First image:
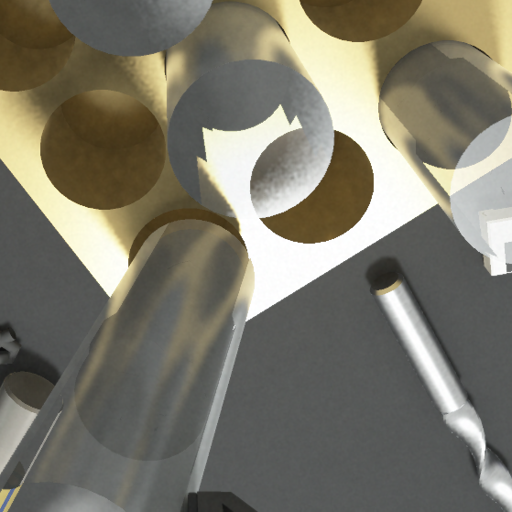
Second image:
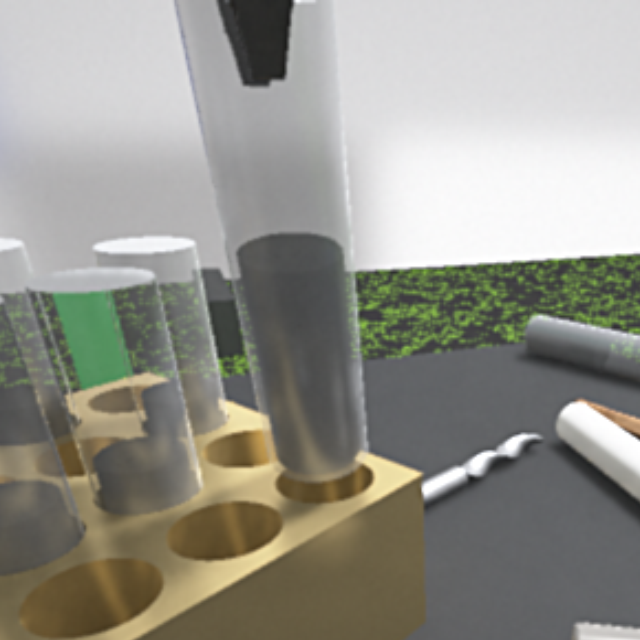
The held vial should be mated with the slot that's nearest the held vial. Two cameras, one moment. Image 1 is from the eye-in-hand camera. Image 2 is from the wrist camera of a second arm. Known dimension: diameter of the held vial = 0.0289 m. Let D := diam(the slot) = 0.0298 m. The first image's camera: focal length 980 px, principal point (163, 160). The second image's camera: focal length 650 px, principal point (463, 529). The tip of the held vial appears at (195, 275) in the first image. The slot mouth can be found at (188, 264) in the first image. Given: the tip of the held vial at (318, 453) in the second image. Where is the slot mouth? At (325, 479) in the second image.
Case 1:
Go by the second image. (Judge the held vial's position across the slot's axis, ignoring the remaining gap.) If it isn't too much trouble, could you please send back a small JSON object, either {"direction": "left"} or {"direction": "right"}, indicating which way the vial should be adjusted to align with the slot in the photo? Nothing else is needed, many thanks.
{"direction": "right"}

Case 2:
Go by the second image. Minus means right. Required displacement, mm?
-1.0 mm

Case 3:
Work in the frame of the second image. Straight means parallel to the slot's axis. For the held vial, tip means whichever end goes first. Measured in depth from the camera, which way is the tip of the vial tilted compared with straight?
Away from the camera

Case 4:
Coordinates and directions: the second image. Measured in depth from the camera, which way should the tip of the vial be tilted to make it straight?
Toward the camera

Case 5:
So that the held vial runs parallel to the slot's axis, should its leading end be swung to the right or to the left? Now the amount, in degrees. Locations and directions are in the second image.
1° left

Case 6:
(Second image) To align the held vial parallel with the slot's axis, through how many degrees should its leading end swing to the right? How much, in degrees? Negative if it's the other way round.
-1

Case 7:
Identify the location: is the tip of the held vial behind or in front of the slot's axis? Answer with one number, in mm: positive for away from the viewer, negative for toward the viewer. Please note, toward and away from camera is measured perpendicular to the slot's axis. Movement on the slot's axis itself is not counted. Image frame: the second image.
1.2

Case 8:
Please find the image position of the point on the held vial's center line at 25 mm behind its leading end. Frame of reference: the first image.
(175, 320)

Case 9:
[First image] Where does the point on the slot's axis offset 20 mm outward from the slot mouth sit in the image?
(190, 301)

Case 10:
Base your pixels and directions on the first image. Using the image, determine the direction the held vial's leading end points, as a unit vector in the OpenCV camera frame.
[0.20, -0.27, 0.94]

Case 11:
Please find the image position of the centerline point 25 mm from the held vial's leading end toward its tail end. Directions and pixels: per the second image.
(308, 380)

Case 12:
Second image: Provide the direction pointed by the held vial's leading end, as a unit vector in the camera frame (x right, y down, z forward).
[-0.04, 0.72, 0.69]

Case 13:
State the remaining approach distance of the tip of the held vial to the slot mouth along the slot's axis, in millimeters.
8.1 mm

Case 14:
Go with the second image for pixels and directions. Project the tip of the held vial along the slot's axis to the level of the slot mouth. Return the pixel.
(321, 477)

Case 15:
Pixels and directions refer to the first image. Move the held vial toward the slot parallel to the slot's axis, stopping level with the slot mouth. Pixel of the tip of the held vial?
(194, 261)

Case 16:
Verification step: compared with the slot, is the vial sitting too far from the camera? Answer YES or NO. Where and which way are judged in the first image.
NO

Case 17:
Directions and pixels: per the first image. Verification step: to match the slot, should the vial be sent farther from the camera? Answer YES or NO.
YES
